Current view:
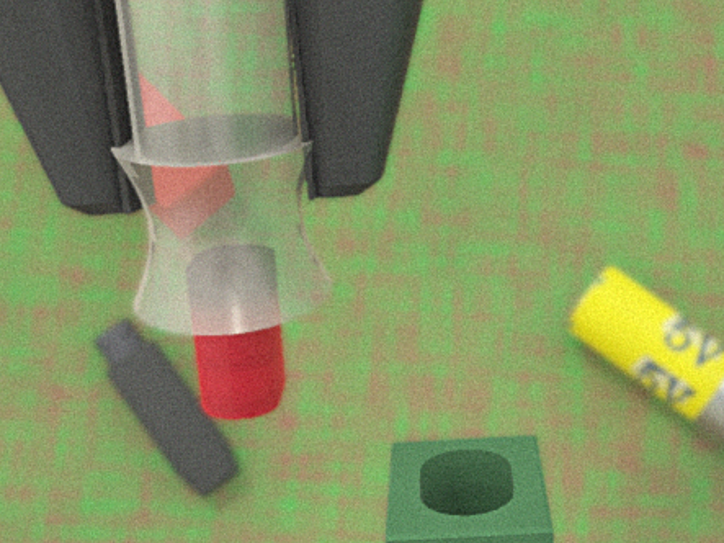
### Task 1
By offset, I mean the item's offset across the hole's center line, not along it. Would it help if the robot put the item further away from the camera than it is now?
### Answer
No
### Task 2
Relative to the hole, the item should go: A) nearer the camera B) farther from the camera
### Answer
A
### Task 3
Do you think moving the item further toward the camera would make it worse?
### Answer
No
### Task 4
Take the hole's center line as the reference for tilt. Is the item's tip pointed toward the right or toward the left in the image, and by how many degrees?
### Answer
Toward the left, 1.7°
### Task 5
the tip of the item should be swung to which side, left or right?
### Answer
right
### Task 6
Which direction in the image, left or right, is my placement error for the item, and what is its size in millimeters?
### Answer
Left, 19.4 mm
